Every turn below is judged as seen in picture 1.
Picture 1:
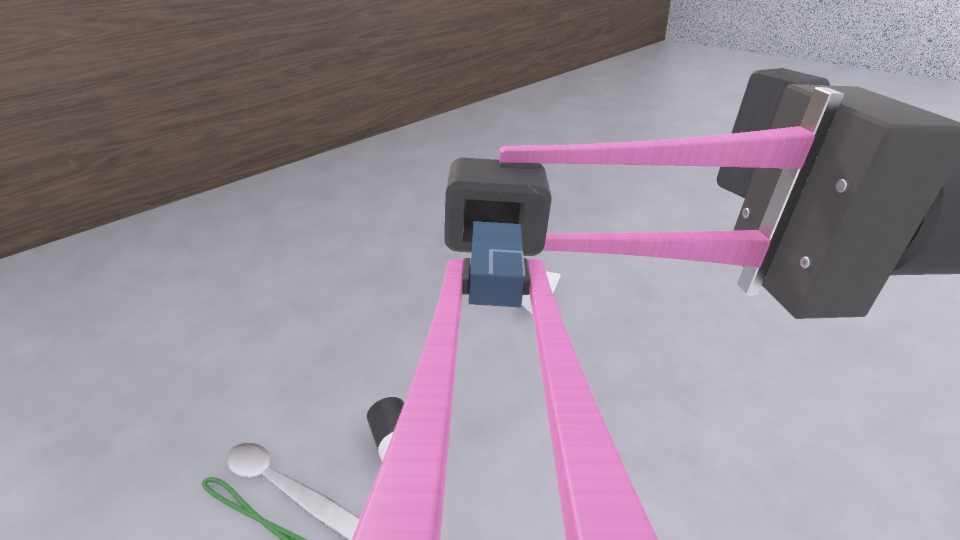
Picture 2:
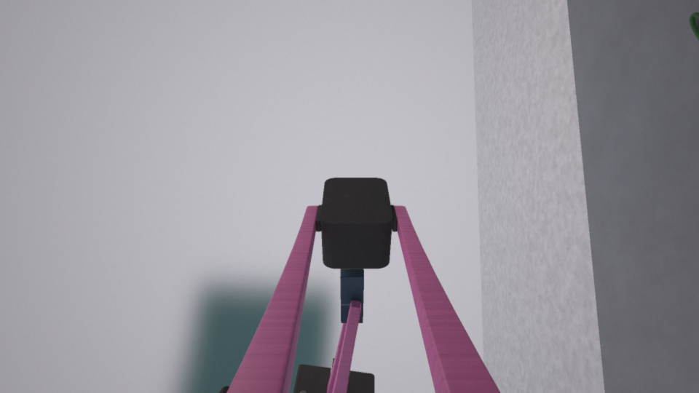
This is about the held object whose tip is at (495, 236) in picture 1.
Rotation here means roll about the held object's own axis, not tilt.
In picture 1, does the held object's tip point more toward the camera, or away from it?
Away
